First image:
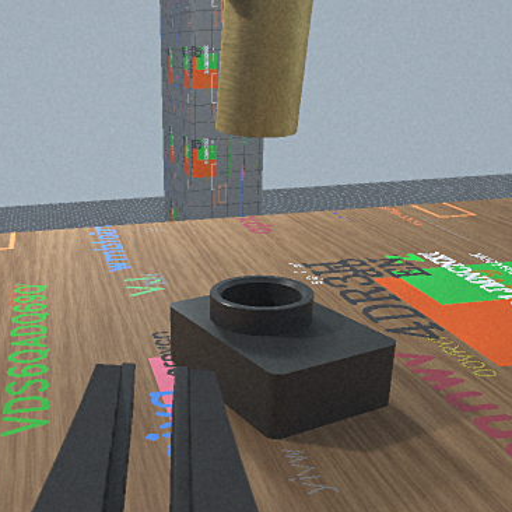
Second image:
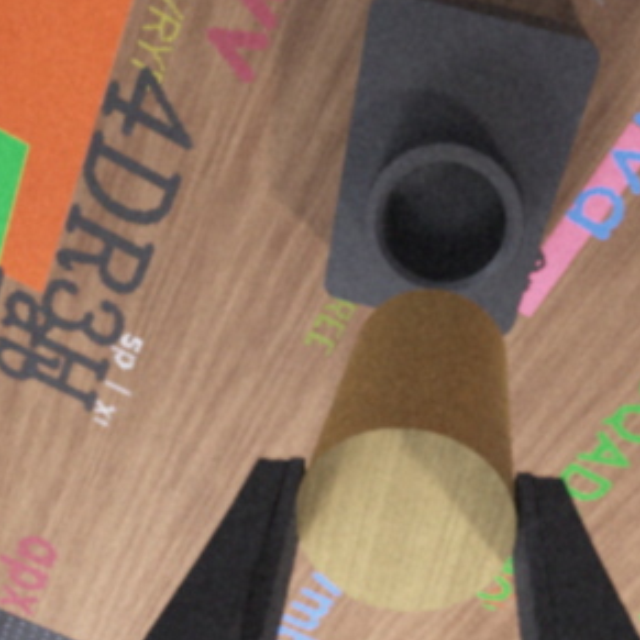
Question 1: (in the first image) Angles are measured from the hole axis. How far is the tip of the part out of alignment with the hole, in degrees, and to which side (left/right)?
3.8 degrees, left
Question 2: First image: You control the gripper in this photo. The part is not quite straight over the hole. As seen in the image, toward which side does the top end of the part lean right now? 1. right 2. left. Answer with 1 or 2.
1
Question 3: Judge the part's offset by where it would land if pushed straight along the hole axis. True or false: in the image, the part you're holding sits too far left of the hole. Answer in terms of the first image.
True
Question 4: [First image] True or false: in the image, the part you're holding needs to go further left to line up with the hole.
False
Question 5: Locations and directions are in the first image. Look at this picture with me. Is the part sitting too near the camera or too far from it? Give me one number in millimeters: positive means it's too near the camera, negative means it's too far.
-2.8 mm
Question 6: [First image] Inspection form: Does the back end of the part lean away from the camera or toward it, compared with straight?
The back end leans 3.9° toward the camera.
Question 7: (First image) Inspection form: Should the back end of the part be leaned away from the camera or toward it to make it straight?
The back end should be leaned 3.9° away from the camera.
